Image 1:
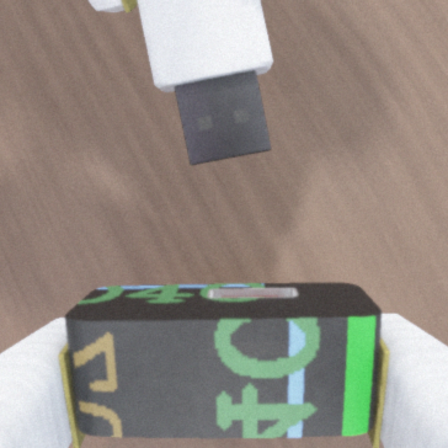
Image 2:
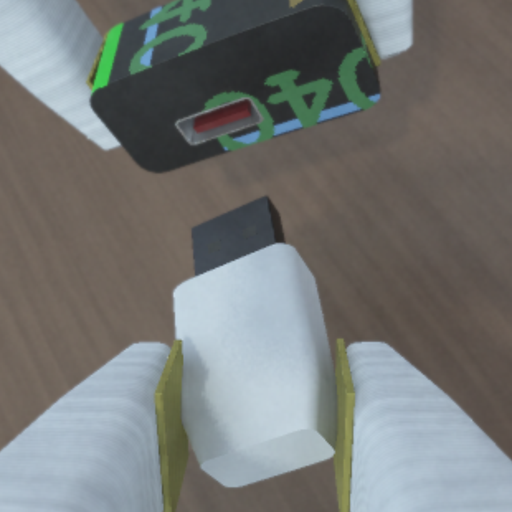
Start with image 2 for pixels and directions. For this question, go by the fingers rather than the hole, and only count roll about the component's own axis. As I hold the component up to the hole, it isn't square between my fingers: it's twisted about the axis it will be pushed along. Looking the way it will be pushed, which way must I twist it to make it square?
Clockwise

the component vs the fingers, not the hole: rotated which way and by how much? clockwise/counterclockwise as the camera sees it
counterclockwise, 24°

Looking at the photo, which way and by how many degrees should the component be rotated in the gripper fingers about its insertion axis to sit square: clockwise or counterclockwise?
clockwise, 24°

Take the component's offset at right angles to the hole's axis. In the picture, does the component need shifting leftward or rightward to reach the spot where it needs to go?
It needs shifting leftward.

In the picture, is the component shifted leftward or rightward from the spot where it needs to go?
It's shifted rightward.

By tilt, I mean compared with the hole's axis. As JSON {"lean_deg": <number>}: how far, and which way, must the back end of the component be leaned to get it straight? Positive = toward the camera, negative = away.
{"lean_deg": -6}

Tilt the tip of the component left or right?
Right

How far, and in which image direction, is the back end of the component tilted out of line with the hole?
7° to the right

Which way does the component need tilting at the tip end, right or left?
Right
